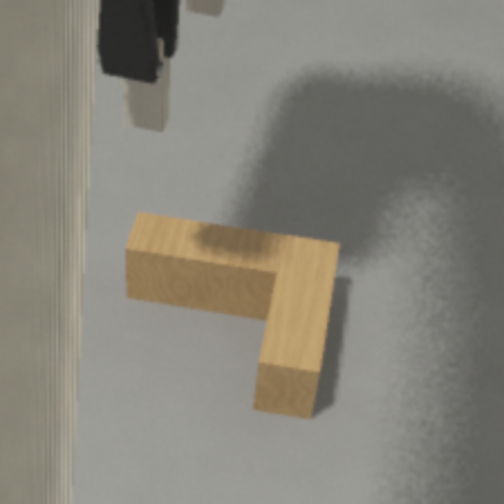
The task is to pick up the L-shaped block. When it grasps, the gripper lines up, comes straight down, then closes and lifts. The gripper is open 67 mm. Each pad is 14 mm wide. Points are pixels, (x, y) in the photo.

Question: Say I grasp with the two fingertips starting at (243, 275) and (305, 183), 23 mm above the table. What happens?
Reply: A finger hits the L-shaped block on the way in.
